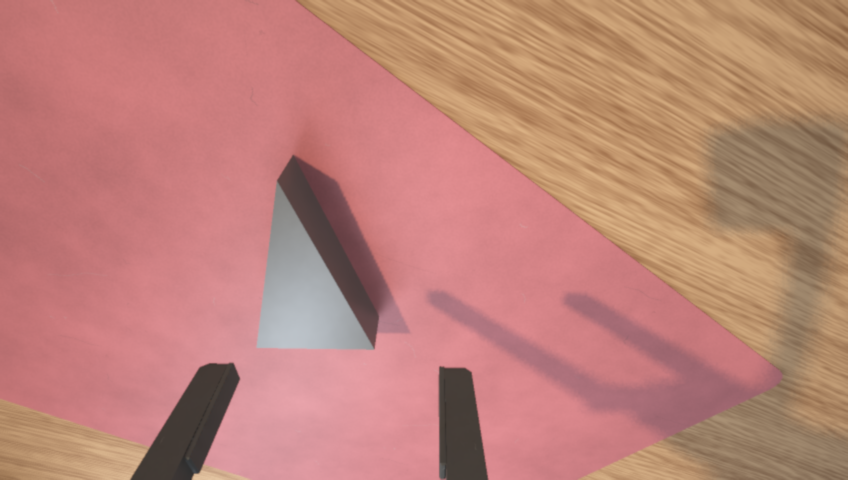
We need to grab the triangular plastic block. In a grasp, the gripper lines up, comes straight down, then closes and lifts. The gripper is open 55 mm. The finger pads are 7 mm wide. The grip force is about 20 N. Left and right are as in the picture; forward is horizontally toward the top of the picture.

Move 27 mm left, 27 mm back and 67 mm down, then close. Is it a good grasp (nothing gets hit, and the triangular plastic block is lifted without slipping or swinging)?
Yes

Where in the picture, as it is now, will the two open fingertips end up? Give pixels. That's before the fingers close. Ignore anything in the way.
[249, 280] and [374, 282]

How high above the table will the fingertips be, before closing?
10 mm

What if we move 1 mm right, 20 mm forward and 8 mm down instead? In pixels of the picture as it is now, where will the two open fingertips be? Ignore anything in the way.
[232, 295] and [443, 298]

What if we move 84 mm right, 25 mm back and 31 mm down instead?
[514, 346] and [667, 348]

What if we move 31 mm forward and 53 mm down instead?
[273, 175] and [439, 177]

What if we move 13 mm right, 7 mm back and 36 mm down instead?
[317, 298] and [474, 300]
